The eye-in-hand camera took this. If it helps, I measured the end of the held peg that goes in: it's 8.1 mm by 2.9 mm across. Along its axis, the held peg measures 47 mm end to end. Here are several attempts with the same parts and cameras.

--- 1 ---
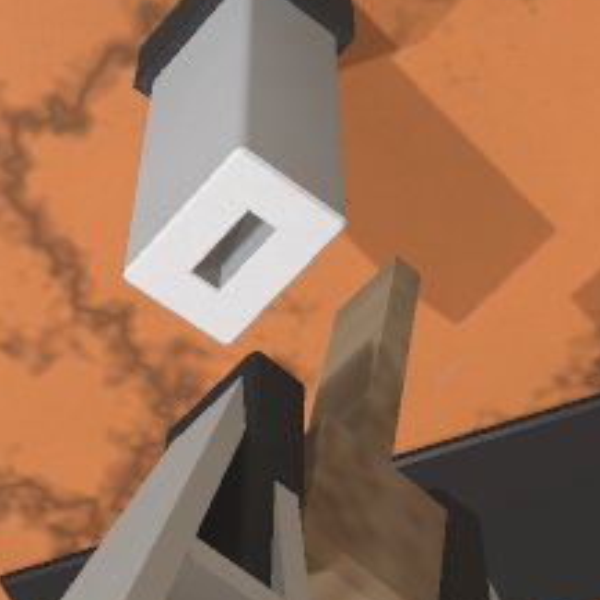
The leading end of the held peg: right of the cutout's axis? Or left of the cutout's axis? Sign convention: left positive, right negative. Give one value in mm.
-13.0
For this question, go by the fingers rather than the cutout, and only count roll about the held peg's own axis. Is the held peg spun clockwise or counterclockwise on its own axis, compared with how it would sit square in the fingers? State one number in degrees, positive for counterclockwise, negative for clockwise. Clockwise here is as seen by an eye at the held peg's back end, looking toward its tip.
+1
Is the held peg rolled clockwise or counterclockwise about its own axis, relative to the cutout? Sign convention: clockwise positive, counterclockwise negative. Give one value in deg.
+1
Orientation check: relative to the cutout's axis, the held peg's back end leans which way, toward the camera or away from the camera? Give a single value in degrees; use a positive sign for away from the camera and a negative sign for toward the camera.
-5
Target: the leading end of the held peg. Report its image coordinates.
(378, 293)

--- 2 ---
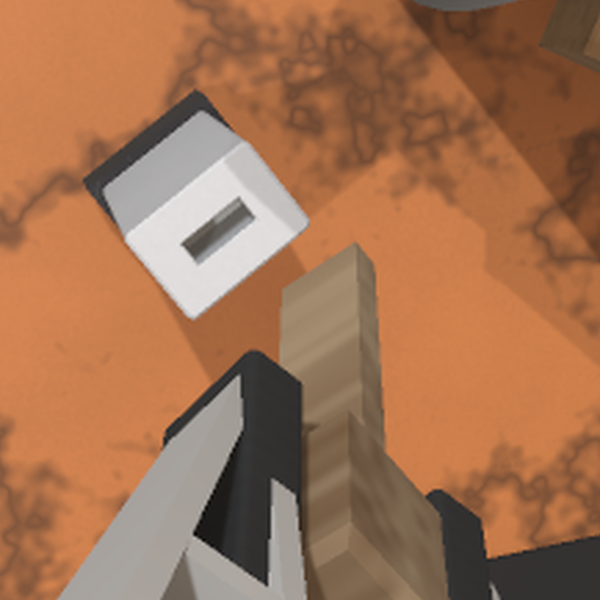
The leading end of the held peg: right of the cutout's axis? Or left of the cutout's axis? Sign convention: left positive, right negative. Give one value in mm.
-3.8
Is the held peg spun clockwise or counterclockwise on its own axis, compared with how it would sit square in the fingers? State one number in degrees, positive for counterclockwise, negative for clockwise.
-11
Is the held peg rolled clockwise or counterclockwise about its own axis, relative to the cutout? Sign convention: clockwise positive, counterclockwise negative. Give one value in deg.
0
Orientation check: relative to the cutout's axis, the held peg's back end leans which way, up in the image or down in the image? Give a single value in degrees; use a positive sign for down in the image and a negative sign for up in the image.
+18
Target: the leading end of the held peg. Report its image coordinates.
(328, 276)

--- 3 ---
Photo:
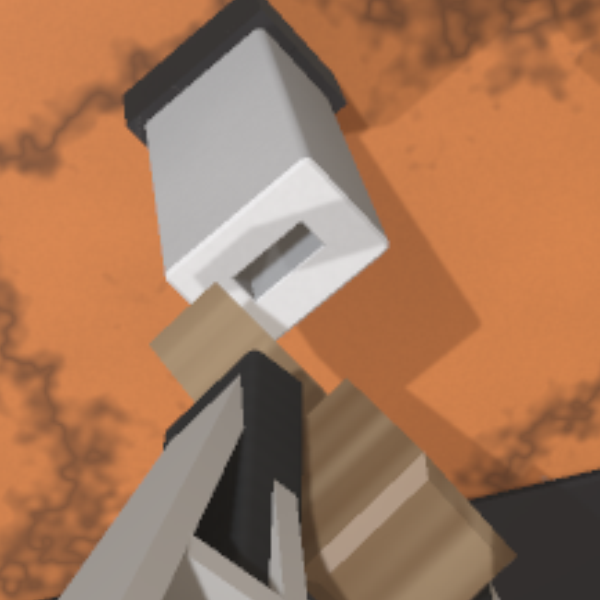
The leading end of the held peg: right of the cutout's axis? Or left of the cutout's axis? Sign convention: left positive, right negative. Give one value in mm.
+8.9
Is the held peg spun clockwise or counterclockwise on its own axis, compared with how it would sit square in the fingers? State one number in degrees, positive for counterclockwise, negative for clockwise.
-9
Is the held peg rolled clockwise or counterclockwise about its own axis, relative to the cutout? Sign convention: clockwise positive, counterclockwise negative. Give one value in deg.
+3
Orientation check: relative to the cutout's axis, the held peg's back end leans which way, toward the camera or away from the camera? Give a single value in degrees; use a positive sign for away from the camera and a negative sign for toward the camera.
-3
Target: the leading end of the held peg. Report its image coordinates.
(192, 322)

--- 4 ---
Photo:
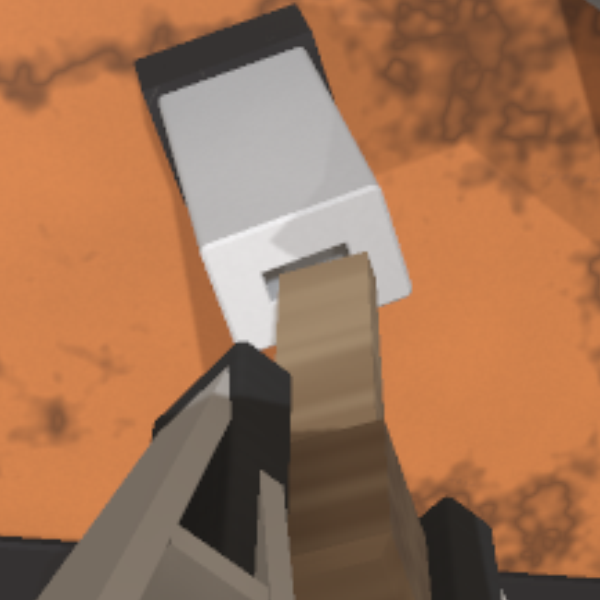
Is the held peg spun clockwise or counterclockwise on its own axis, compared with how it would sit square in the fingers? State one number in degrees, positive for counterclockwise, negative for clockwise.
-31
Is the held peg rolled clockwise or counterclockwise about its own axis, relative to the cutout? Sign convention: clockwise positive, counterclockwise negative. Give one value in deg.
0
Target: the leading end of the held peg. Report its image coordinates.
(327, 276)

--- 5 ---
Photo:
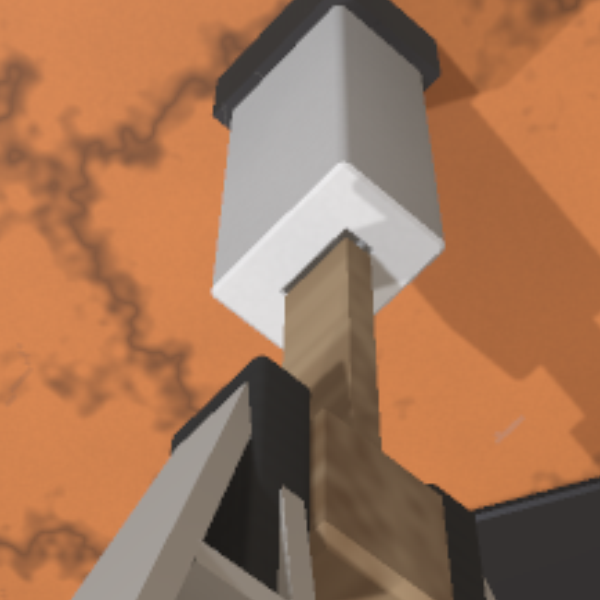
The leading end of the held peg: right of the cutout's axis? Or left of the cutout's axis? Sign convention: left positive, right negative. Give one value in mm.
0.0
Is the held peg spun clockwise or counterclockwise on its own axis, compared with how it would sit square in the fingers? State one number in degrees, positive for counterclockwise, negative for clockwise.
0
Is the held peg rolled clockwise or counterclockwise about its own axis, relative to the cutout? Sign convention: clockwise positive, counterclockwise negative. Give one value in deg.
0
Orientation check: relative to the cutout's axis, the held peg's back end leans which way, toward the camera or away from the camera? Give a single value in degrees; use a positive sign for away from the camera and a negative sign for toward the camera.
0
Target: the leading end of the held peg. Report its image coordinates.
(327, 276)

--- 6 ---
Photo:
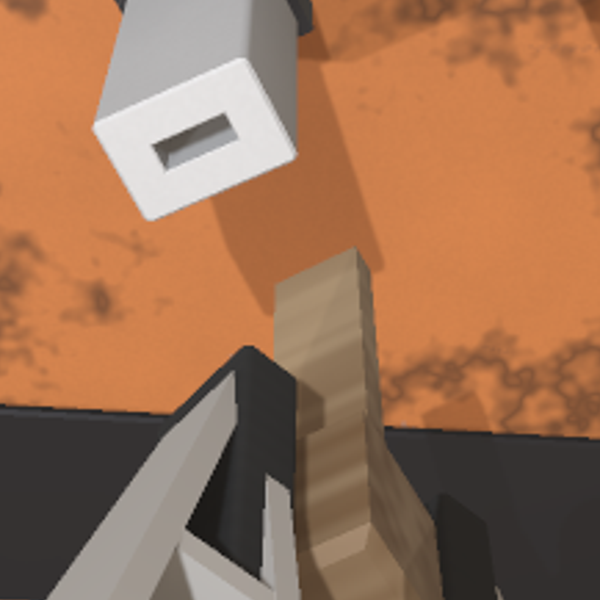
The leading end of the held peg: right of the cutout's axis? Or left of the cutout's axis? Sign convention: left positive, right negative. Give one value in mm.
-12.9
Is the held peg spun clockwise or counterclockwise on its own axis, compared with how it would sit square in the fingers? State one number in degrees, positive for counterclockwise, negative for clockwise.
-20
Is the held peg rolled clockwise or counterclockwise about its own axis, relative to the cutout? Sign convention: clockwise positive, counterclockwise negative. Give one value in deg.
-3
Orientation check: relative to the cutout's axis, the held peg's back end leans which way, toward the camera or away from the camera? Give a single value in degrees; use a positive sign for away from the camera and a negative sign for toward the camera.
0
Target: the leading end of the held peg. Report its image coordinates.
(322, 277)
